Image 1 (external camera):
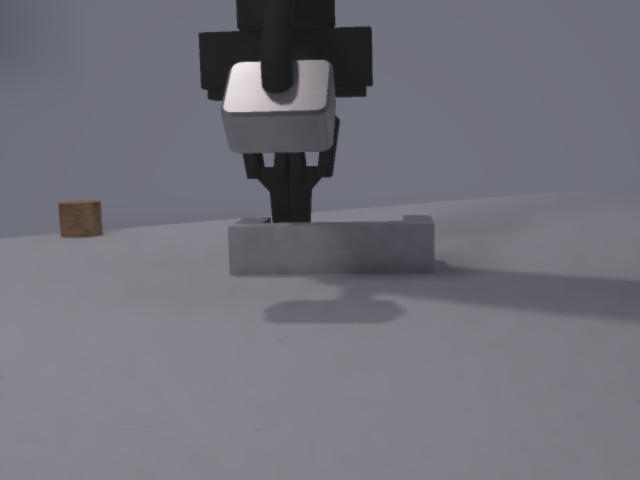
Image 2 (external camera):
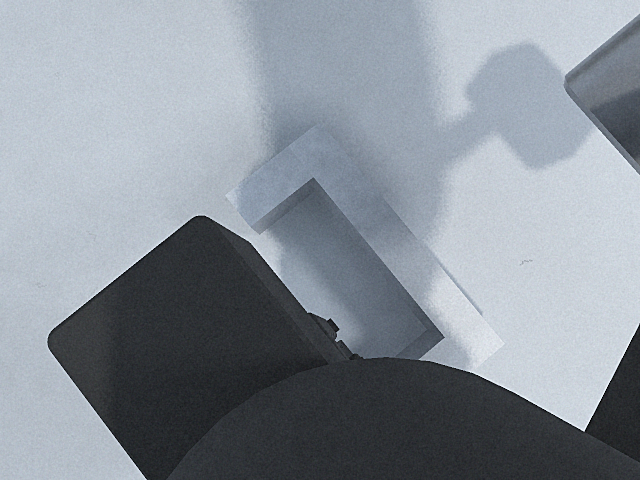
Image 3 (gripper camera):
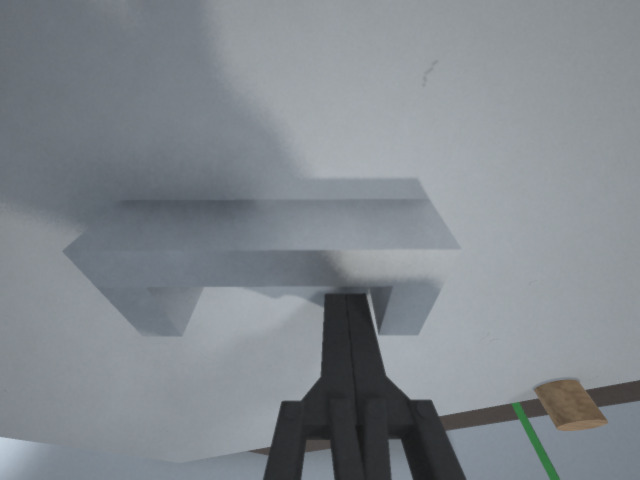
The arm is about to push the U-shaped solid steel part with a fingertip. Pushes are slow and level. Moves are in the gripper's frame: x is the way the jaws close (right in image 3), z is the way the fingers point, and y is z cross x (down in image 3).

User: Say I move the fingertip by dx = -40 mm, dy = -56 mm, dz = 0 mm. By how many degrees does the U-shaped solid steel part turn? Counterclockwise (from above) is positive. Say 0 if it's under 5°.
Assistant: 0

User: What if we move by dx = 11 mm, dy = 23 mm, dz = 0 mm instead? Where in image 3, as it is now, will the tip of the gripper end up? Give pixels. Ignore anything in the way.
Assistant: (362, 330)

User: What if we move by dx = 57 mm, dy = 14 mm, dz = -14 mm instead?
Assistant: (466, 346)

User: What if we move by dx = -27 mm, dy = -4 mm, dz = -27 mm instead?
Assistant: (280, 361)

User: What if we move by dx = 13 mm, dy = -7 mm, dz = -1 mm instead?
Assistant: (373, 299)
